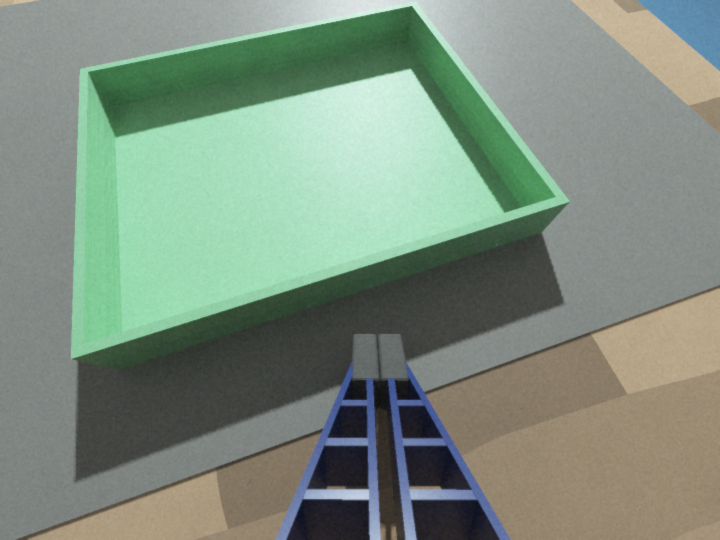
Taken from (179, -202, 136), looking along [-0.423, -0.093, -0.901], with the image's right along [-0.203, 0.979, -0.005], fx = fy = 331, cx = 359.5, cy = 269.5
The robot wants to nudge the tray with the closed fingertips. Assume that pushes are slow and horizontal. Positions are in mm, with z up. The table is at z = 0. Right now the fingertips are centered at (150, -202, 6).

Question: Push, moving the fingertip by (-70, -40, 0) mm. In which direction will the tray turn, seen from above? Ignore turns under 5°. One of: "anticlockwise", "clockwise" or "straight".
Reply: straight

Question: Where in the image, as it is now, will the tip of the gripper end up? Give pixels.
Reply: (323, 192)

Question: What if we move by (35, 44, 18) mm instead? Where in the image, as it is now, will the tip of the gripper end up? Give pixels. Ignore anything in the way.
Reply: (507, 484)
